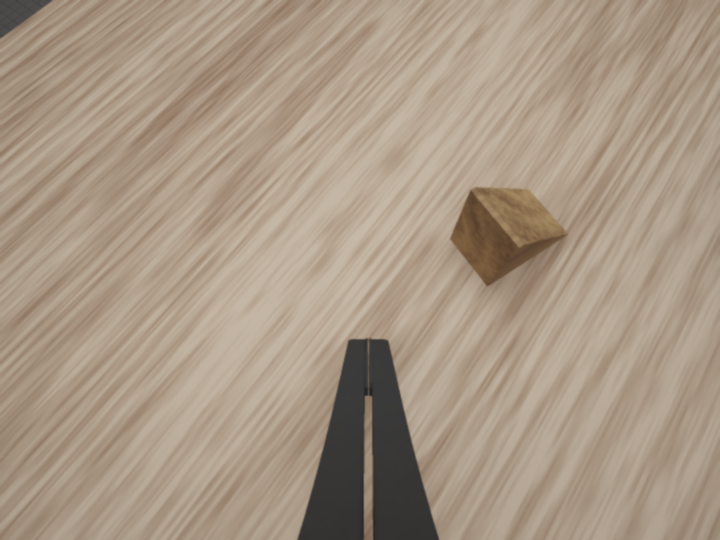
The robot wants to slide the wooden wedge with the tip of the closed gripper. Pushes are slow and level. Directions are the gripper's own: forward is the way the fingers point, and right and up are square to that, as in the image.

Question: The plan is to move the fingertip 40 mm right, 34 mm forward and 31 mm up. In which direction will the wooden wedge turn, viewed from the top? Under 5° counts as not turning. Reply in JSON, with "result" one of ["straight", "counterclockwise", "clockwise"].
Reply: {"result": "clockwise"}
